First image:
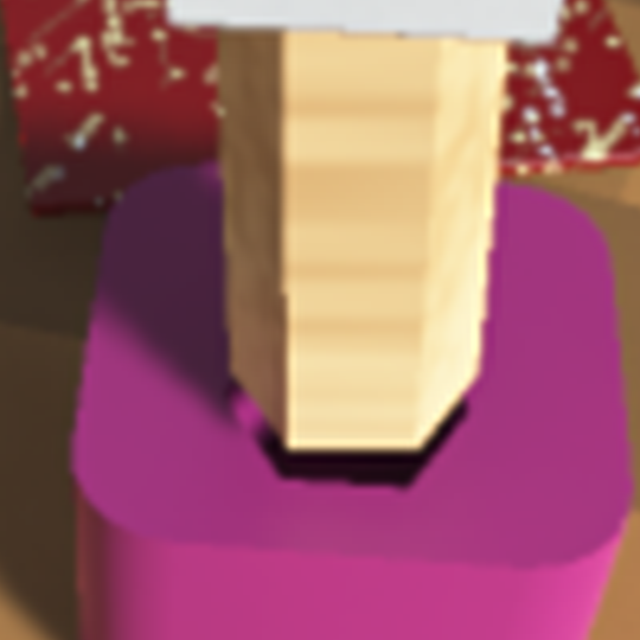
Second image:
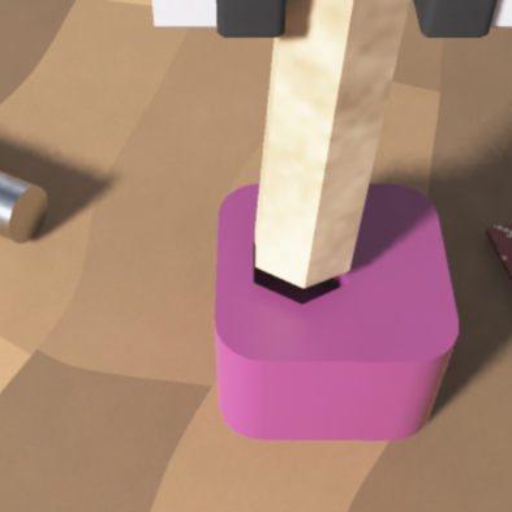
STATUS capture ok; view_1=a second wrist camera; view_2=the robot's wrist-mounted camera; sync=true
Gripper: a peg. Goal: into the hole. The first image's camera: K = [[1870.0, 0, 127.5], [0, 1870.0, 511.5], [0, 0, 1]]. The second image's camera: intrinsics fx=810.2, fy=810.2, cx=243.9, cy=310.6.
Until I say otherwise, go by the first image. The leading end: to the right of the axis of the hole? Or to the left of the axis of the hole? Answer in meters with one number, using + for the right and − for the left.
0.000
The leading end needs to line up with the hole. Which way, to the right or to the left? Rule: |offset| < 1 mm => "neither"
neither
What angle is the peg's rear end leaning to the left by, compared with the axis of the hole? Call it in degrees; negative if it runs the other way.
5
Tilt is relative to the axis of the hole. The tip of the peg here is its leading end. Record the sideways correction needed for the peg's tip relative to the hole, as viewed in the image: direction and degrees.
Left, 5°
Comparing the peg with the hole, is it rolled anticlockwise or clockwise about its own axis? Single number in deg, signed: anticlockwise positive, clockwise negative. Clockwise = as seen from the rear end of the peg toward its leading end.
0
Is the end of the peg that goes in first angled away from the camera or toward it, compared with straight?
toward
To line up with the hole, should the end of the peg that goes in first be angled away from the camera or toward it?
away
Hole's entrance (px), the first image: [346, 400]
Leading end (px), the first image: [352, 371]
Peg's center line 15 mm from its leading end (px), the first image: [357, 187]
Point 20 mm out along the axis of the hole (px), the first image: [378, 172]
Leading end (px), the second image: [301, 250]
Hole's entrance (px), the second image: [300, 262]
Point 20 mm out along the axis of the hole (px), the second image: [308, 163]
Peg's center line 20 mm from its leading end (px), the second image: [319, 139]
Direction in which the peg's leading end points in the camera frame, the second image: [-0.06, 0.67, 0.74]
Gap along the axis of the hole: 0.003 m
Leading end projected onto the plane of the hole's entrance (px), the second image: [300, 263]
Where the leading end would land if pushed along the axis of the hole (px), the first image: [348, 401]
